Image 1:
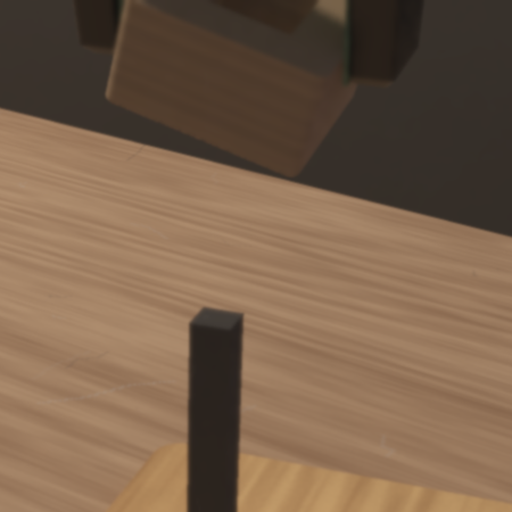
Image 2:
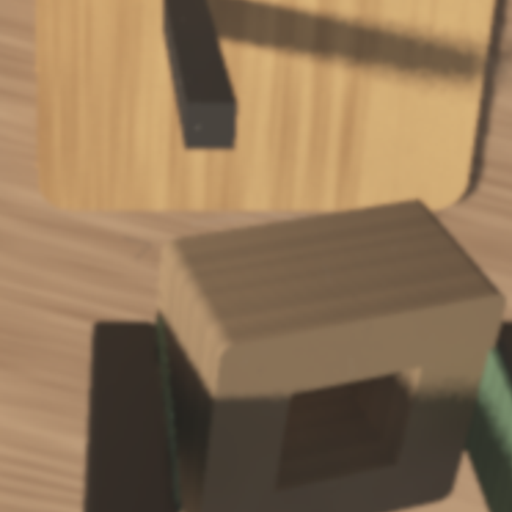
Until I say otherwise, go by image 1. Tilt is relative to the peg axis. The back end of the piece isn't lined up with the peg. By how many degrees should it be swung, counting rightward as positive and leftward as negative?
-12°
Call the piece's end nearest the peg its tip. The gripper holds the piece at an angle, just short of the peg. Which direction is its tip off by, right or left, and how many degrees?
Left, 12 degrees
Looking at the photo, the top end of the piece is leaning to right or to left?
right
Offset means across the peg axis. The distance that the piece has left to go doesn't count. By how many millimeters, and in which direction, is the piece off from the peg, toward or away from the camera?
7.1 mm toward the camera
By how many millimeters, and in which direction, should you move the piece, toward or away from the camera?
7.1 mm away from the camera
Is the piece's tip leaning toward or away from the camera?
It's leaning away from the camera.
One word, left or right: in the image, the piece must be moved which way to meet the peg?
left
